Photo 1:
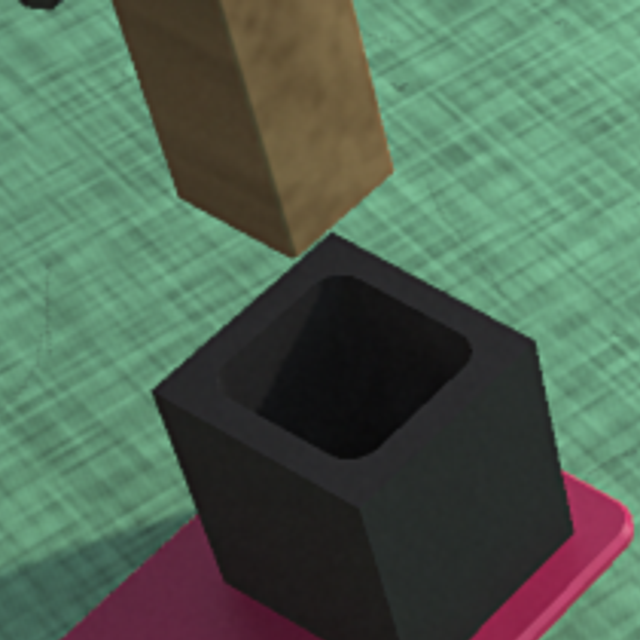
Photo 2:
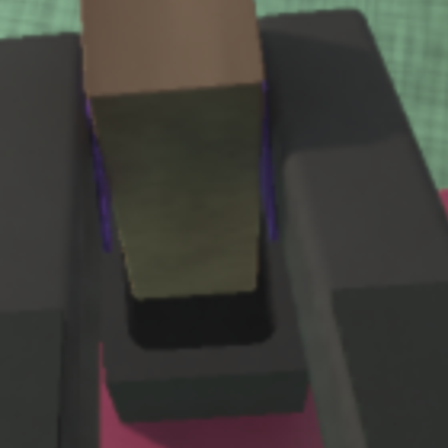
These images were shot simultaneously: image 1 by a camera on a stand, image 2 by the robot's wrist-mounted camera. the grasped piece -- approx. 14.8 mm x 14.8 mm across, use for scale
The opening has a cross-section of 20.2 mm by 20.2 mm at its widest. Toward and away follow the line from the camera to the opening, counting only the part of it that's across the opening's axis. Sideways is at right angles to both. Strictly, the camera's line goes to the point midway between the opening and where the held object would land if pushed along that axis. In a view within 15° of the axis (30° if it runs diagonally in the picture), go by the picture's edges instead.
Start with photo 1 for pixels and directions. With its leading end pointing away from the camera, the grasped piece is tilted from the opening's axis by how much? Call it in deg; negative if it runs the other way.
0
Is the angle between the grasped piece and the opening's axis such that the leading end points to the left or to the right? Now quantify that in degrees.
0°
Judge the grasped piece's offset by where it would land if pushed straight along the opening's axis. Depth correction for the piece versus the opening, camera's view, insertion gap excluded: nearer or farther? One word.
nearer
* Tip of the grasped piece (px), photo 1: (287, 183)
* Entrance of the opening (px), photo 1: (345, 365)
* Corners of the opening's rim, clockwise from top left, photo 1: (202, 383), (335, 265), (485, 347), (355, 469)
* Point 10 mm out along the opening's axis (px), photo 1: (324, 294)
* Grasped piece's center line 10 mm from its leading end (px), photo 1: (263, 102)
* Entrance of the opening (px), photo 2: (197, 272)
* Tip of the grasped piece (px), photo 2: (189, 234)
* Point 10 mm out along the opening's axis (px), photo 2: (195, 251)
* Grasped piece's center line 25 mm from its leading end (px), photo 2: (182, 167)
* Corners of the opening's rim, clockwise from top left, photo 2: (118, 205), (262, 194), (281, 342), (129, 352)
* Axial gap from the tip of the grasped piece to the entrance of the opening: 23.3 mm
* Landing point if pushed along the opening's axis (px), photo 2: (194, 283)
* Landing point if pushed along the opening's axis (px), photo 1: (337, 355)
